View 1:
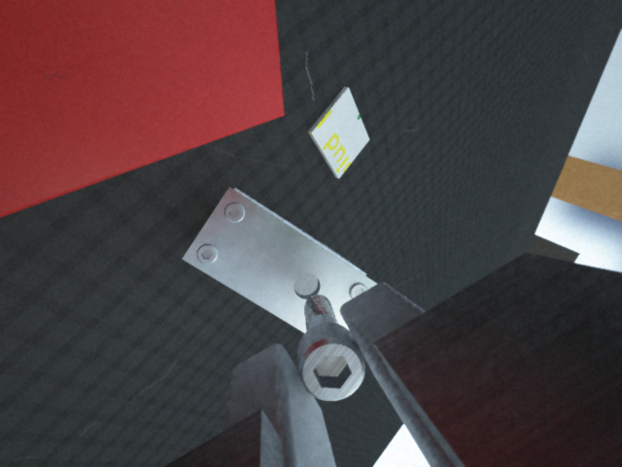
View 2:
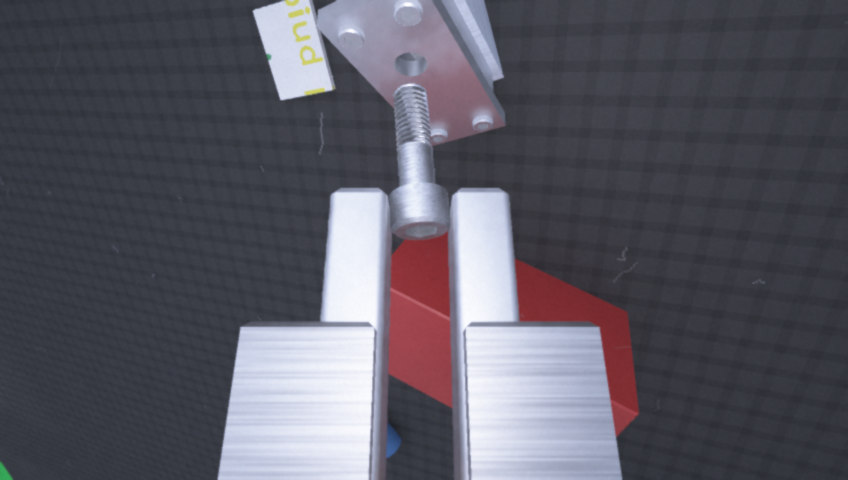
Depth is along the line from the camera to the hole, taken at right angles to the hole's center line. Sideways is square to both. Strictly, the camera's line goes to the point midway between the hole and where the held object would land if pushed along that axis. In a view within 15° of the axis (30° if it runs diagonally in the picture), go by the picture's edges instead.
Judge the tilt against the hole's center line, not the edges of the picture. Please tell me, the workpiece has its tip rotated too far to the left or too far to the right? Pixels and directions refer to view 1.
Too far to the right.

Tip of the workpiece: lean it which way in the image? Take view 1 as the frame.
Left

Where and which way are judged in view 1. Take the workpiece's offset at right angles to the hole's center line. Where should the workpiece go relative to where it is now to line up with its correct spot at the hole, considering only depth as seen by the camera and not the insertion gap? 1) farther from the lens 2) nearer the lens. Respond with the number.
2

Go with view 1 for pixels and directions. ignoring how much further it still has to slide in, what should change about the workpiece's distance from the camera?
make it closer

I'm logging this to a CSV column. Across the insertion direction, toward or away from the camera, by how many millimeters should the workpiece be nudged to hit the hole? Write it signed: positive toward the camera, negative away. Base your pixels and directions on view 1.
3.6
